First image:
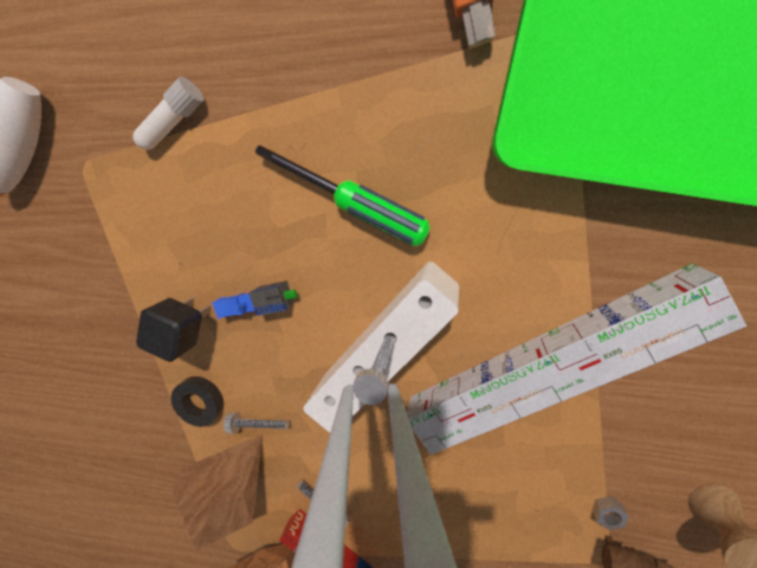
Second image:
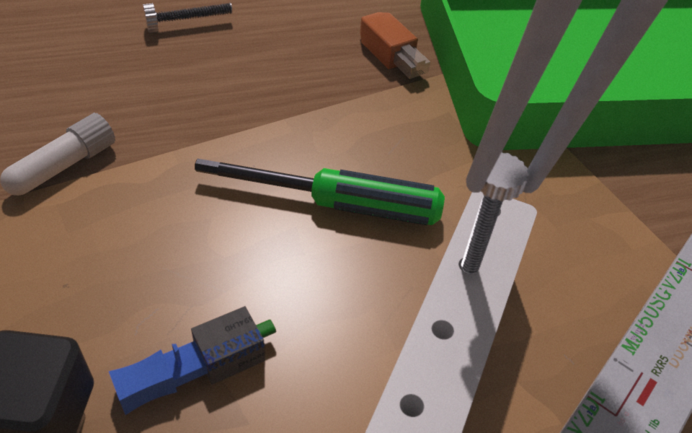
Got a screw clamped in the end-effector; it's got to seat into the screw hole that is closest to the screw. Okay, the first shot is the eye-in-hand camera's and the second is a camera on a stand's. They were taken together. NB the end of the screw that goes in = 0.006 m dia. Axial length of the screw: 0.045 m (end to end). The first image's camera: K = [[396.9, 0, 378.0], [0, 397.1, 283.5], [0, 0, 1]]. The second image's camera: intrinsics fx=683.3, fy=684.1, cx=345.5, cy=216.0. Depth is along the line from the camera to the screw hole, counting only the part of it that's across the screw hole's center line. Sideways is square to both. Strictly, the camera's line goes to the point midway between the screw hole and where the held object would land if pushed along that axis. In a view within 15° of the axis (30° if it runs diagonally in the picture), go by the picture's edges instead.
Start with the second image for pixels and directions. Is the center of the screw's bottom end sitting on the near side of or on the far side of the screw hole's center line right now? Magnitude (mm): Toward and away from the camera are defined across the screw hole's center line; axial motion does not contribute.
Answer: near side, 1.6 mm

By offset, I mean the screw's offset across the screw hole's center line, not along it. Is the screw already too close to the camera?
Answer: Yes
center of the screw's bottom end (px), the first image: (389, 342)
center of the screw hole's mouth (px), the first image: (390, 338)
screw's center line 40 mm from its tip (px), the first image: (371, 383)
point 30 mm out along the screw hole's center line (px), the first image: (378, 367)
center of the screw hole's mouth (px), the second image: (468, 265)
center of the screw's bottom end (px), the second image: (470, 267)
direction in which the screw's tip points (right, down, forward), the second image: [-0.06, 0.66, 0.75]
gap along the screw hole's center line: 1.0 mm
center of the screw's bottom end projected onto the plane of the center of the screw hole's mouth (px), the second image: (469, 269)
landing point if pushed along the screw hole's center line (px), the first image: (389, 341)
